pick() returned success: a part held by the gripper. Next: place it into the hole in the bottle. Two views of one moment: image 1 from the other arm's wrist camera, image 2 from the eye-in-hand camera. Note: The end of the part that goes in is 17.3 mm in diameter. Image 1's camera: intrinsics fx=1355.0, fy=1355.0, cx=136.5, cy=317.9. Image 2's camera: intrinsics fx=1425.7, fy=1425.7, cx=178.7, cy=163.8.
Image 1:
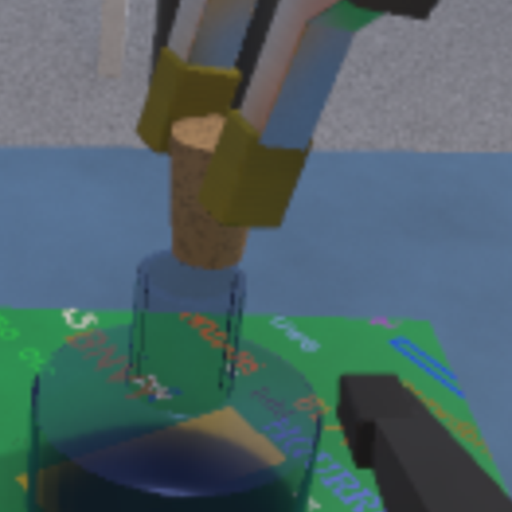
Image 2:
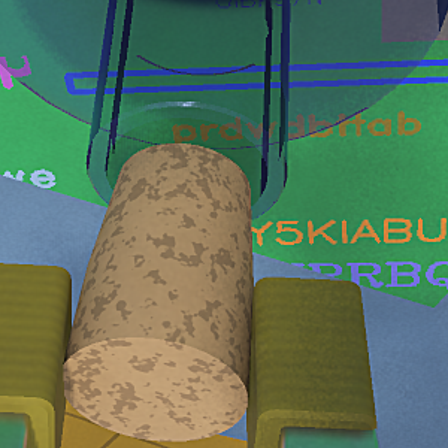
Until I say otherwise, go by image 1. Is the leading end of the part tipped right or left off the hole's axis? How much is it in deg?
right, 2°
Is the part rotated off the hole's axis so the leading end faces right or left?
right
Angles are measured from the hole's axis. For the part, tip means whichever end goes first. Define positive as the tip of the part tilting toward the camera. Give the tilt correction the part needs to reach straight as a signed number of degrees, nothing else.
-3
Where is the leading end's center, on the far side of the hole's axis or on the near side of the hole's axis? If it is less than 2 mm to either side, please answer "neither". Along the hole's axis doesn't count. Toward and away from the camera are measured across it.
neither
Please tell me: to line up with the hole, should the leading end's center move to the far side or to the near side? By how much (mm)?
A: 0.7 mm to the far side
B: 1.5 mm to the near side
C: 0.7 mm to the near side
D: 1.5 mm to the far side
B
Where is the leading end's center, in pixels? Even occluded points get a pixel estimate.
(207, 252)
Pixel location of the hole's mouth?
(192, 274)
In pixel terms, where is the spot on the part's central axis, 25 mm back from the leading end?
(217, 137)
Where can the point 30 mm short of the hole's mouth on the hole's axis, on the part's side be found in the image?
(207, 140)
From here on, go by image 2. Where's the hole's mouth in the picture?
(186, 173)
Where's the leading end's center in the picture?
(184, 188)
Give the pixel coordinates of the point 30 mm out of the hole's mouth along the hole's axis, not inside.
(167, 404)
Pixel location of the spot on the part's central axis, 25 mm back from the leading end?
(154, 384)
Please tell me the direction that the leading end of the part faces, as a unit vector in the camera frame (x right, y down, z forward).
[0.12, -0.75, 0.65]
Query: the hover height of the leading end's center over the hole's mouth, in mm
4.6 mm
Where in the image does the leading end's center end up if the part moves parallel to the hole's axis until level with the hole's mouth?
(187, 155)
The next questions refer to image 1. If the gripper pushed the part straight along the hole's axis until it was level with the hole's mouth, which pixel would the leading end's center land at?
(205, 272)
